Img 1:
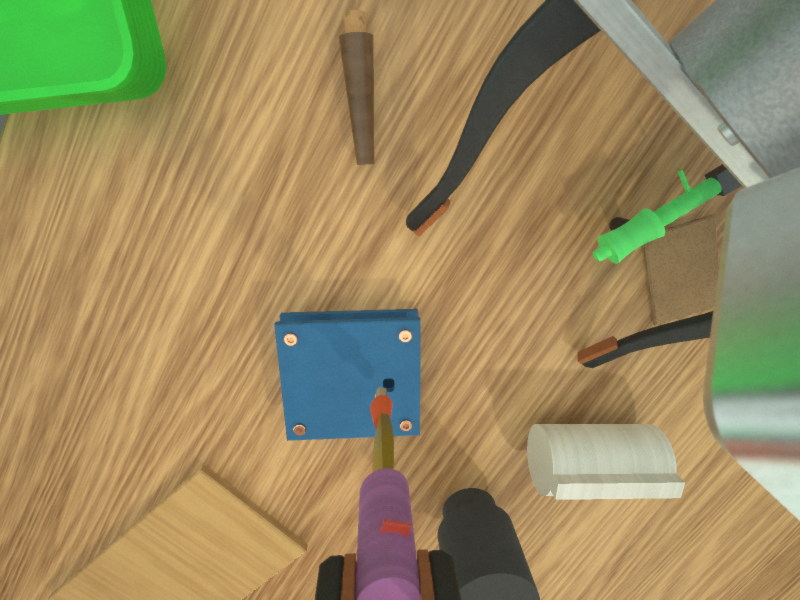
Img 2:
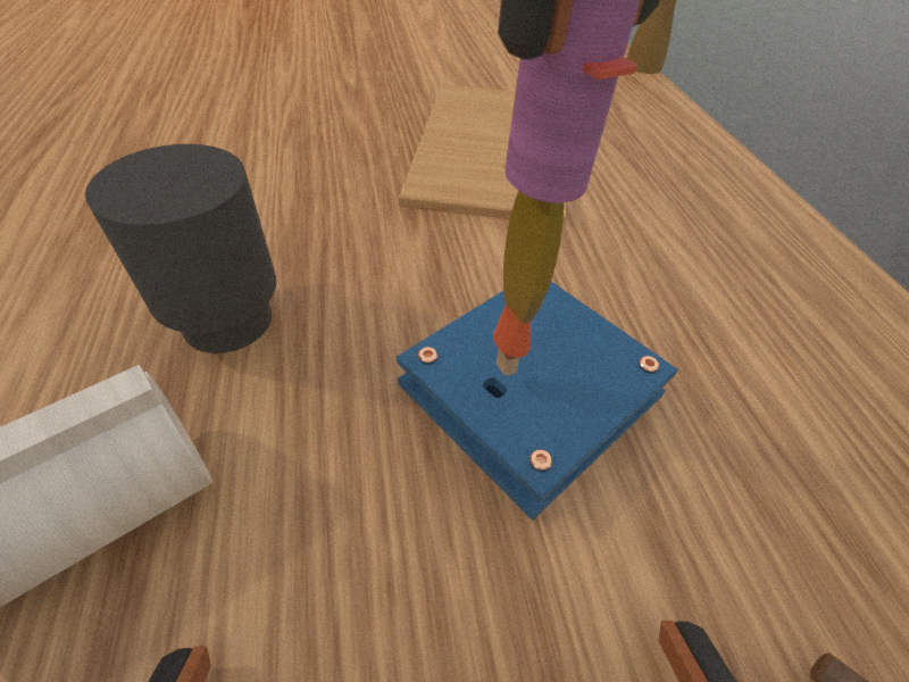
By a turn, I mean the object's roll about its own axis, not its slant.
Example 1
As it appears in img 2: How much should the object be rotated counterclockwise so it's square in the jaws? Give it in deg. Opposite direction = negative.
15.6

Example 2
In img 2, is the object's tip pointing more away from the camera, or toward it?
Away

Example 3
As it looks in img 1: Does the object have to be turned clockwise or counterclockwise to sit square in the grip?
Counterclockwise
